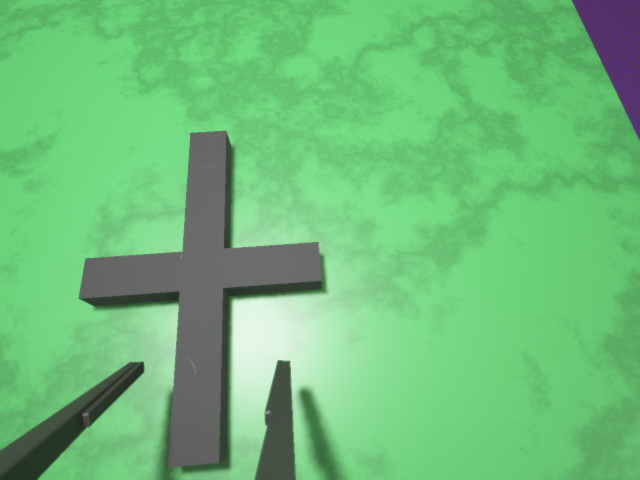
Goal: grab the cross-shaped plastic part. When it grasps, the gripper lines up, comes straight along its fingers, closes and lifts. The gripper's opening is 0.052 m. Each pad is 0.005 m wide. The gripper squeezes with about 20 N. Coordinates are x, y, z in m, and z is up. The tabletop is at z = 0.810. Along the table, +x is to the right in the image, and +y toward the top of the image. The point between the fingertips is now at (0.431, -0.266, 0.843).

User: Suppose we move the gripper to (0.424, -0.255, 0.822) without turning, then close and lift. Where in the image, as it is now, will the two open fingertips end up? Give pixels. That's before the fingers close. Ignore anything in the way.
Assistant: (152, 347) and (267, 346)

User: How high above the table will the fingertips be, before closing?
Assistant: 0.012 m

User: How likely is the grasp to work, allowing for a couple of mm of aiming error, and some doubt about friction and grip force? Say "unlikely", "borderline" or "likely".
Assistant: borderline

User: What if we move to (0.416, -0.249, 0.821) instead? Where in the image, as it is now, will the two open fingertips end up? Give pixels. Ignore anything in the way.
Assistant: (138, 333) and (251, 331)

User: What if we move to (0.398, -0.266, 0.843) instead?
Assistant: (62, 366) and (195, 365)

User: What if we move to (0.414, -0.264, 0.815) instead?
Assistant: (134, 369) and (247, 368)

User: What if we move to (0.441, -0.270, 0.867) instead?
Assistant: (144, 371) and (300, 370)
